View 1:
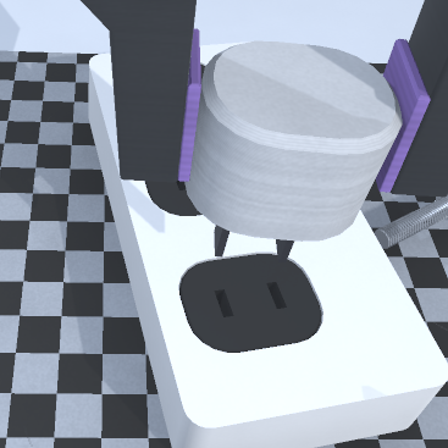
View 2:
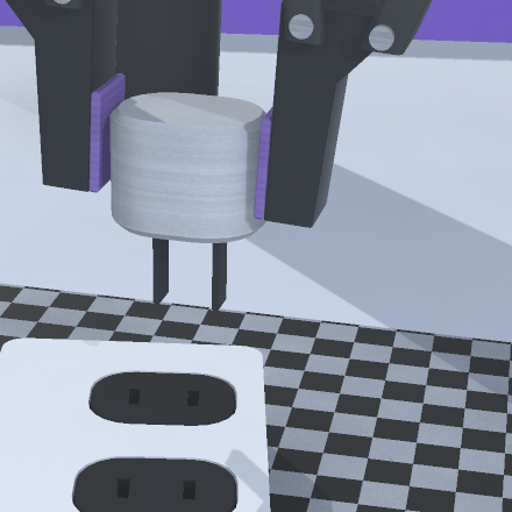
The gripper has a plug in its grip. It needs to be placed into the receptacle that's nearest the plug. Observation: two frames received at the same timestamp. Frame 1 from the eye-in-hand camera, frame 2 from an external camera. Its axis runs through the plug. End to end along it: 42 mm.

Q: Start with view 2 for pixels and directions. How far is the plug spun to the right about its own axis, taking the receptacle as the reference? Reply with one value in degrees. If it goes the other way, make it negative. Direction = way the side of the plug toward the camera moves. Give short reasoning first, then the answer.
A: Across its tip, its midline runs from [157, 298] to [222, 306]
Matched to the receptacle, that would run from [156, 301] to [223, 302]
So it's rolled about 15° to the left
Final answer: -15
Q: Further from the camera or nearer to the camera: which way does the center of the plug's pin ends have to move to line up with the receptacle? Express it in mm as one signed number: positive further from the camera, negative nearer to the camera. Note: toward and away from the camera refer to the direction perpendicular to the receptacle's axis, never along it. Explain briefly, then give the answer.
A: View 2: tip at [189, 302], receptacle at [163, 397]
View 1: tip at [248, 248], receptacle at [250, 299]
Let g be the gap along the axis, d the offset away from view 2's camera, and s the offset to the right in view 2
s ≈ 5.1 mm
In view 2 it looks 20.2 mm out along the axis: 0.89 g + 0.45 d = 20.2
In view 1 it looks 9.6 mm out along the axis: 0.59 g - 0.67 d - 0.45 s = 9.6
Solving: g = 21.9 mm, d = 1.5 mm
Final answer: -1.5
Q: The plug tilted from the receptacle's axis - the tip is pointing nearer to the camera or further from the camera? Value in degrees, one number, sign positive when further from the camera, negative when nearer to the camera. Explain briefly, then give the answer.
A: If it were straight, the plug would be seen about 67° from end-on
It's seen about 68° from end-on
Its top leans 68 - 67 = 1° further from the camera, so its tip points nearer to the camera
Final answer: -1
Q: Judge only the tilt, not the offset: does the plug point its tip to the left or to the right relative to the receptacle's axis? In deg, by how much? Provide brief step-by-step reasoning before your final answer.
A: Tip at [189, 302]
30 mm back along its center line: [190, 165]
If it were straight, that would be at [194, 166]
The difference has a component of 3.7 px to the left
At about 4.96 px/mm, that's 3.7 / 4.96 = 0.7 mm
Its top leans asin(0.7 / 30) = 1° that way, so its tip points to the right
Final answer: Right, 1 deg
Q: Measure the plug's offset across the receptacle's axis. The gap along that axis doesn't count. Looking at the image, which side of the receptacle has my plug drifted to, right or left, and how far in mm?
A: Right, 5.1 mm
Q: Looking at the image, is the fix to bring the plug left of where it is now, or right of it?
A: The fix is to bring it left.
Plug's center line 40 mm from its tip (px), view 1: [300, 95]
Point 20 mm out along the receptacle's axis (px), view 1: [267, 244]
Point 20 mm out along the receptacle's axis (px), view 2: [165, 312]
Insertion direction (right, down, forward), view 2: [-0.08, 0.90, 0.44]
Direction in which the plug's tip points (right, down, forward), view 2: [-0.05, 0.91, 0.42]
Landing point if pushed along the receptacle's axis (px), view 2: [187, 394]
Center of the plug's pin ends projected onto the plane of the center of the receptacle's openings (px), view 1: [231, 308]
